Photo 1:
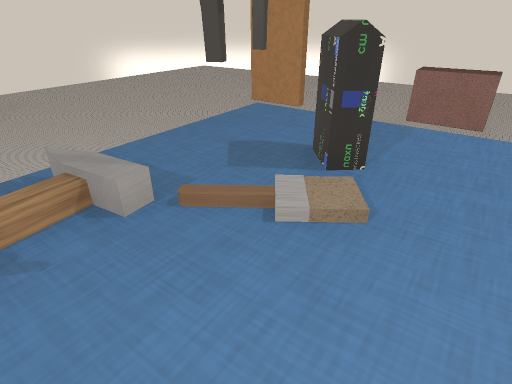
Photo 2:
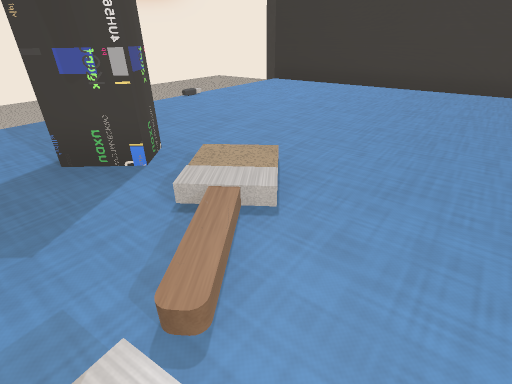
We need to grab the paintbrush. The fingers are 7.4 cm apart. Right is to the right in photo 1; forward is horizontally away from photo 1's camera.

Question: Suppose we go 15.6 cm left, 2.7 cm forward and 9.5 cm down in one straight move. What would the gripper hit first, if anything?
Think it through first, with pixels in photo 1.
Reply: Path of the gripper's tip: (241, 54) to (58, 175)
Height above the table: 12.0 cm to 2.6 cm
After 17.4 cm, a finger hits the hammer at (93, 153).
Answer: The hammer
